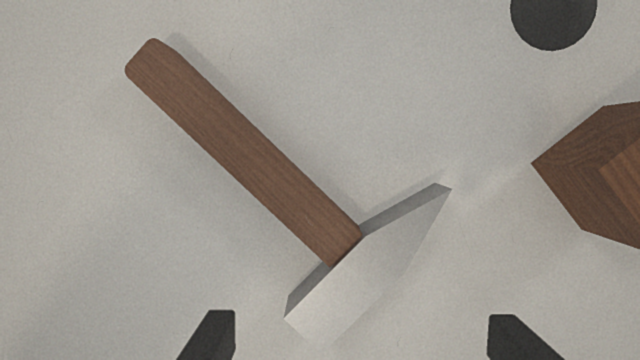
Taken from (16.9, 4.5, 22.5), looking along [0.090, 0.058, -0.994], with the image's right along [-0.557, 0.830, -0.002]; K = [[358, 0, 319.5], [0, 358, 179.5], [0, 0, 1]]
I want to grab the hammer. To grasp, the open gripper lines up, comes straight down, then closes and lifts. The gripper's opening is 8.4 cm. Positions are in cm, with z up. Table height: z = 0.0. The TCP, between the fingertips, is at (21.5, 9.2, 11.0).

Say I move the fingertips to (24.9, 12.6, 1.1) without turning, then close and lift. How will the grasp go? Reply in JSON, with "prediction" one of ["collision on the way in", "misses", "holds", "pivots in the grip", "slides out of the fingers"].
{"prediction": "slides out of the fingers"}

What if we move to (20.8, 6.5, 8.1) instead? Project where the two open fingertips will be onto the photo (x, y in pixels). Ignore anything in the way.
(206, 244) and (410, 248)

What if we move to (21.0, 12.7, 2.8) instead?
(327, 281) and (474, 283)
